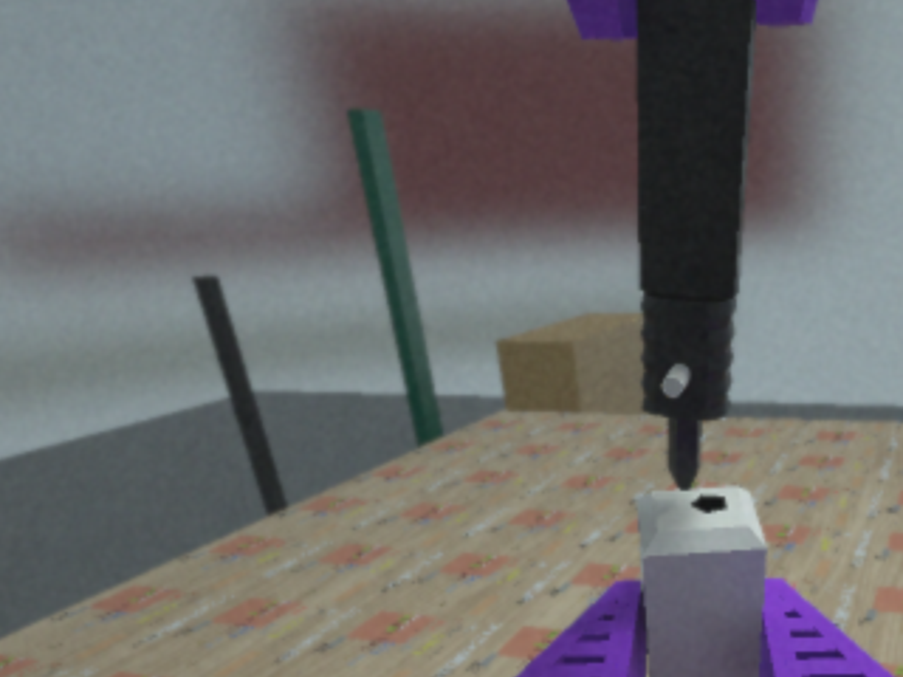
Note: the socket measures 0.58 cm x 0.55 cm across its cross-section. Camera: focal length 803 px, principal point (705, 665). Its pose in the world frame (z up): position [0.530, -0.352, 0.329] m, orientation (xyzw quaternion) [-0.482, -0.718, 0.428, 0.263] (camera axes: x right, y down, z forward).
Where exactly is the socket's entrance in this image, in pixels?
(709, 503)
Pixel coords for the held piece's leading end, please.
(684, 487)
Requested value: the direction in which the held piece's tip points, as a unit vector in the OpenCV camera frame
[-0.04, 0.78, 0.63]
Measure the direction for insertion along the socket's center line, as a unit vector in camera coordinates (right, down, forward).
[0.00, 0.75, 0.66]
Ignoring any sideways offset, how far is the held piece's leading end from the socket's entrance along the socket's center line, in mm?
2.0 mm
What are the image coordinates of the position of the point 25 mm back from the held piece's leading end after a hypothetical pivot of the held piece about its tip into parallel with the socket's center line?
(680, 311)
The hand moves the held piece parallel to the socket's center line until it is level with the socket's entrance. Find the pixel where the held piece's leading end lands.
(684, 500)
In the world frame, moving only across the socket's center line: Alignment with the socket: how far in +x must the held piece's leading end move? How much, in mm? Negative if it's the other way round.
-0.6
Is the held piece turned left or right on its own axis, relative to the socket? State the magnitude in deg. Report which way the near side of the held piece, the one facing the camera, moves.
Can't tell exactly from this view: probably between 31° left and 8° right. I'd look again from closer, or from another side.
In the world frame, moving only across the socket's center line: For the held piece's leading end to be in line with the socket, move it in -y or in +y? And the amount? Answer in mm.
3.9 mm +y
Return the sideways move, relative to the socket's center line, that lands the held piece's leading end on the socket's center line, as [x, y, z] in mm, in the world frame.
[-0.6, 3.9, -0.3]
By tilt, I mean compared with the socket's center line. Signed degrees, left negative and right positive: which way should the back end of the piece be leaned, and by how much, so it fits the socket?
-3°
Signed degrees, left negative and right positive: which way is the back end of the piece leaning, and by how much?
+3°
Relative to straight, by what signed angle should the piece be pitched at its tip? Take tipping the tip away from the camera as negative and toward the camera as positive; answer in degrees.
-3°
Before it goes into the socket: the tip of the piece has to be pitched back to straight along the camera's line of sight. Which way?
Away from the lens
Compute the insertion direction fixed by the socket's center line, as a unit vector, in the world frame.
[-0.18, -0.11, -0.98]
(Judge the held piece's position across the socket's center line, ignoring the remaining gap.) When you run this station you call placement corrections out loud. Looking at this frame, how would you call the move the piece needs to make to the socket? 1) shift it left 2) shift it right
2
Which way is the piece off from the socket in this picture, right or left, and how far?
Left, 3.8 mm
